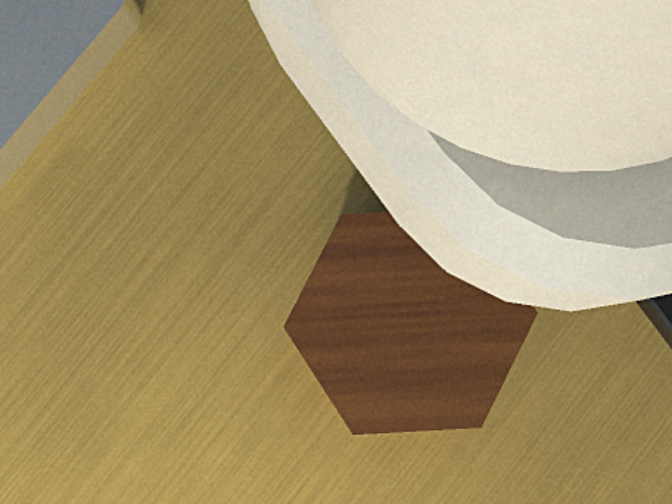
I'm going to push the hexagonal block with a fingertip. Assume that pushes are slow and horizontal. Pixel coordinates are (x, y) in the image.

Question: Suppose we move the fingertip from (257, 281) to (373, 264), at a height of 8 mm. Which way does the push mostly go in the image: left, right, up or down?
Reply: right

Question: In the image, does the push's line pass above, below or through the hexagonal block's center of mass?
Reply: Above it

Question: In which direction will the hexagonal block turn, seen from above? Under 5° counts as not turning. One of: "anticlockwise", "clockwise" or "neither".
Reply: clockwise
